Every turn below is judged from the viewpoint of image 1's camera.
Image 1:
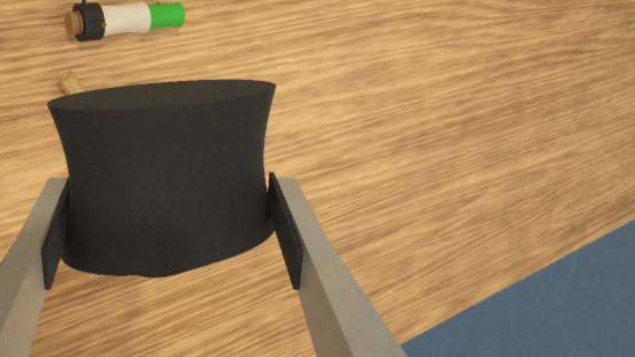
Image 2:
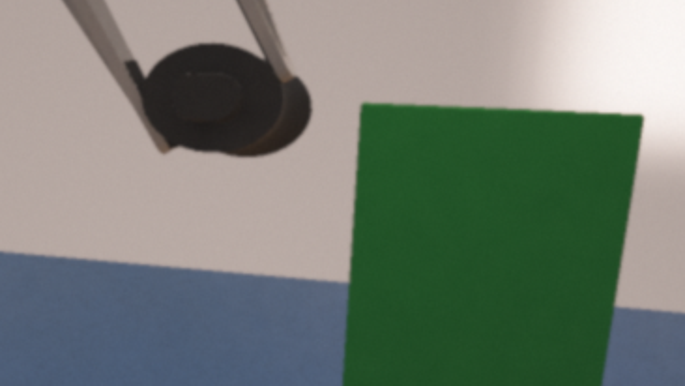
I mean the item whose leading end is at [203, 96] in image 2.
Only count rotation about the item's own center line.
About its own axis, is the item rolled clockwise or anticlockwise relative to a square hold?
Anticlockwise

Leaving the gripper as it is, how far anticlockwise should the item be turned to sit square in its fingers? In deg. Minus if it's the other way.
-30
